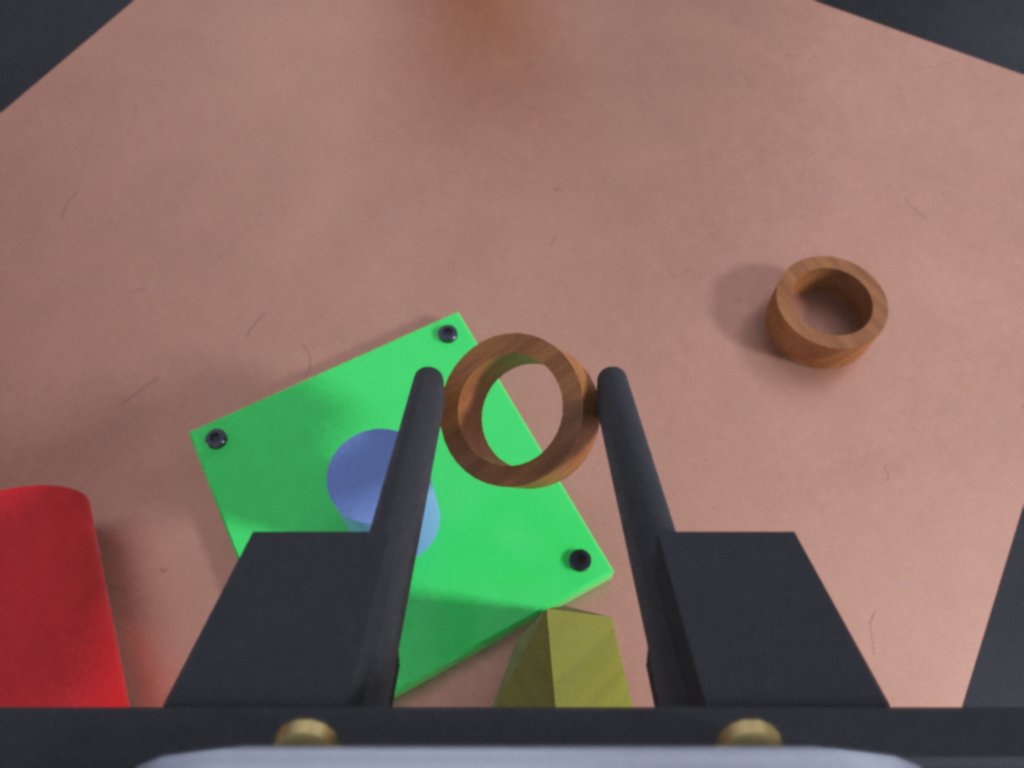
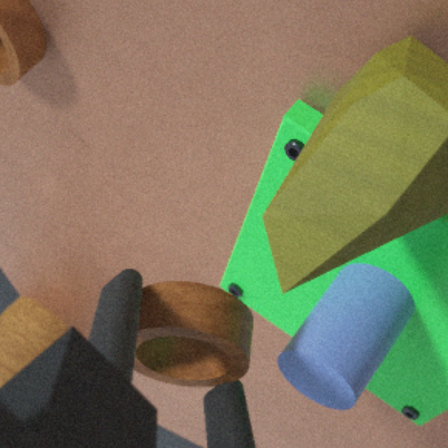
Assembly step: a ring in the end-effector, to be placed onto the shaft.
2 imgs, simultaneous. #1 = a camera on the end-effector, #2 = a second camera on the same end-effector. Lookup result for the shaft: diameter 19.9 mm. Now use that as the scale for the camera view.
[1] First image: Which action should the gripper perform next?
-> Tilt the ring's back end 24.9 degrees right and 13.6 degrees farther from the camera, pivoting on its leading end. Shift the ring 31.2 mm left and 3.3 mm closer to the camera. Then push it straight on.
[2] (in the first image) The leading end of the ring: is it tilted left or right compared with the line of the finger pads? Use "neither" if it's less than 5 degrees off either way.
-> right
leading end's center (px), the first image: [530, 416]
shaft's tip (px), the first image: [377, 474]
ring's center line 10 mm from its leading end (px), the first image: [510, 409]
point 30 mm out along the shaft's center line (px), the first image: [349, 408]
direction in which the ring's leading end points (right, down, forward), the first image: [0.37, 0.15, 0.92]
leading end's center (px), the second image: [189, 315]
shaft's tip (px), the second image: [315, 381]
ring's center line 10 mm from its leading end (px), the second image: [184, 355]
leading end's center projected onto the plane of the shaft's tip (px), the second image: [209, 291]
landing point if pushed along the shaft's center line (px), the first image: [529, 431]
